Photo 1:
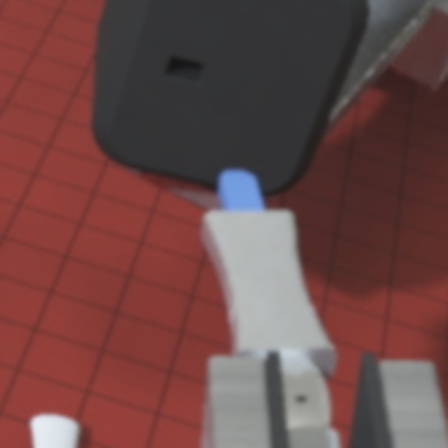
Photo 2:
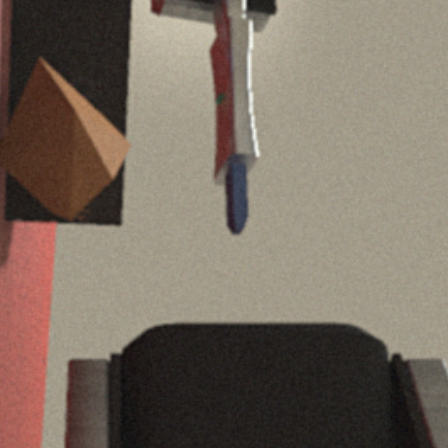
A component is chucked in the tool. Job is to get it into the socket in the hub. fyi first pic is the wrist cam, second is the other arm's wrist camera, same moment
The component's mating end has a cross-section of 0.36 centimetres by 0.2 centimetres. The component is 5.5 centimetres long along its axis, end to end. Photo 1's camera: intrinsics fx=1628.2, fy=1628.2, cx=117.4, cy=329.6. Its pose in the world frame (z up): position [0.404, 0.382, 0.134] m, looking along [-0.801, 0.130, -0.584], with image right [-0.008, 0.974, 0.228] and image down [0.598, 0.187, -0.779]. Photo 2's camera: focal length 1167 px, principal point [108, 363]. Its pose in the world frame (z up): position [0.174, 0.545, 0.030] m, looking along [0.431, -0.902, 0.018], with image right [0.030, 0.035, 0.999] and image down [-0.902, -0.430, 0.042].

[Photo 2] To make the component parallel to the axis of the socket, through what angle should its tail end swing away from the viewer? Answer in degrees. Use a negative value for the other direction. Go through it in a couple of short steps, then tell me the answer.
Leading end at [237, 231]
30 mm back along its center line: [230, 39]
If it were straight, that would be at [228, 54]
The difference has a component of 16.5 px toward the viewer
At about 4.69 px/mm, that's 16.5 / 4.69 = 3.5 mm
Its tail end leans asin(3.5 / 30) = 7° that way, so its leading end points away from the viewer
So: +7

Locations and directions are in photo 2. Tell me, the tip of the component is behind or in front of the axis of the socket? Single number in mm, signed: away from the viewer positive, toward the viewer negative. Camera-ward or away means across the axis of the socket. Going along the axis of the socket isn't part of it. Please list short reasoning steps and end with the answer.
Photo 2: leading end at [237, 231], socket at [242, 381]
Photo 1: leading end at [233, 175], socket at [185, 70]
Let g be the gap along the axis, d the offset away from photo 2's camera, and s the offset to the right in photo 2
s ≈ 0.5 mm
In photo 2 it looks 19.9 mm out along the axis: 0.91 g - 0.41 d = 19.9
In photo 1 it looks 4.7 mm across the axis (right is positive): -0.9 d + 0.43 s = 4.7
Solving: g = 19.6 mm, d = -5.0 mm
So: -5.0

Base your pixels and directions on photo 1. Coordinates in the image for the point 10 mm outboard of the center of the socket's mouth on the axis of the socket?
[187, 115]

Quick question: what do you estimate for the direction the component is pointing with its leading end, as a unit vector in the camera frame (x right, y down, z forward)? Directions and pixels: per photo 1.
[-0.10, -0.64, 0.76]

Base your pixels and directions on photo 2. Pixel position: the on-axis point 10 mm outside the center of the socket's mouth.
[238, 313]

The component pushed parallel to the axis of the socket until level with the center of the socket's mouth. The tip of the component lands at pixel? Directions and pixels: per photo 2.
[245, 364]

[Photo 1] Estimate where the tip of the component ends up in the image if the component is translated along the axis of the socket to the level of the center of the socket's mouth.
[226, 81]
